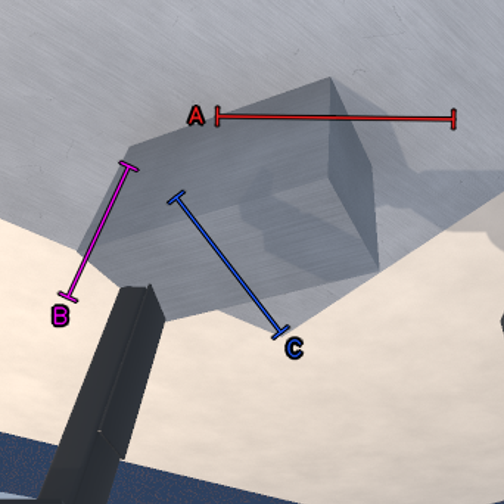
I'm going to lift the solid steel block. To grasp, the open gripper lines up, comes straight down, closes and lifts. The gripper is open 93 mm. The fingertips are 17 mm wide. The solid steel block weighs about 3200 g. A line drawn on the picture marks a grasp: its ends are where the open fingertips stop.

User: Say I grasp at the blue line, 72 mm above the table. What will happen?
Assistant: The fingers miss it, and close on air.
